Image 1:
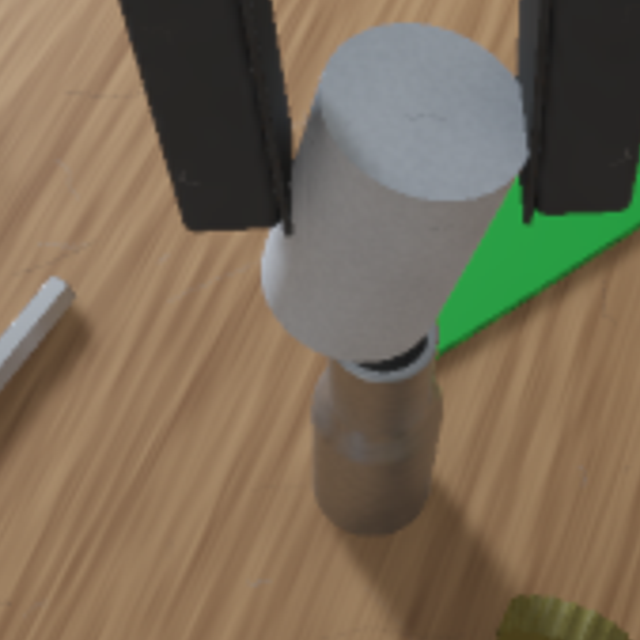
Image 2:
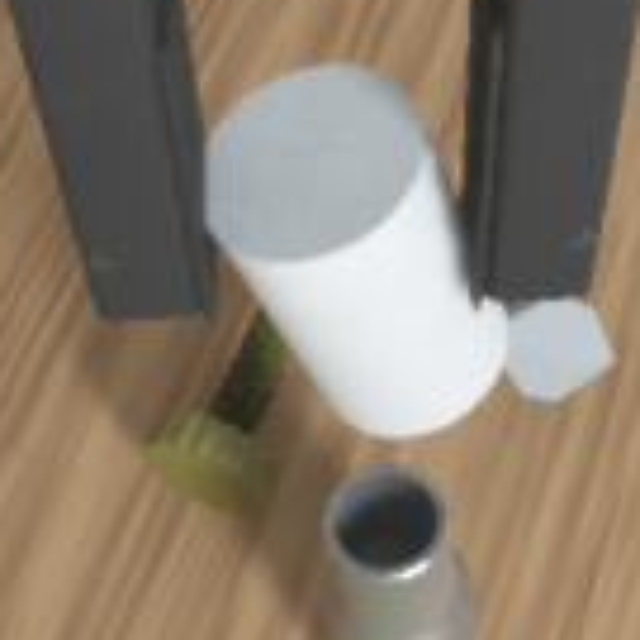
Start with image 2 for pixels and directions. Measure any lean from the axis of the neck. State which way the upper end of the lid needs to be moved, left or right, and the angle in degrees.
Right, 12 degrees
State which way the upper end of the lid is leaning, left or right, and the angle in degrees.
Left, 12 degrees
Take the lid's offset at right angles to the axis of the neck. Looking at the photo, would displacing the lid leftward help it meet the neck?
Yes
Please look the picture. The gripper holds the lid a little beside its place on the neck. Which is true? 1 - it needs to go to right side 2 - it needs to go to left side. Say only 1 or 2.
2
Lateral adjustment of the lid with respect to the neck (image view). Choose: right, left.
Left
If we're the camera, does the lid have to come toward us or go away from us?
toward us
